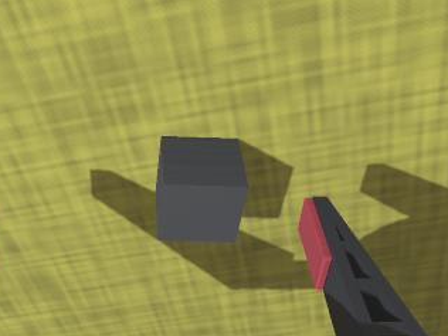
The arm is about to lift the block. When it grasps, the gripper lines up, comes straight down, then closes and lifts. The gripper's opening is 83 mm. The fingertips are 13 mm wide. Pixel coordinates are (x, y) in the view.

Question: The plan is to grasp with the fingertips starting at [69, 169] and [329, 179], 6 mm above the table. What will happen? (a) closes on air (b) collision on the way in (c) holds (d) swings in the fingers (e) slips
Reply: c
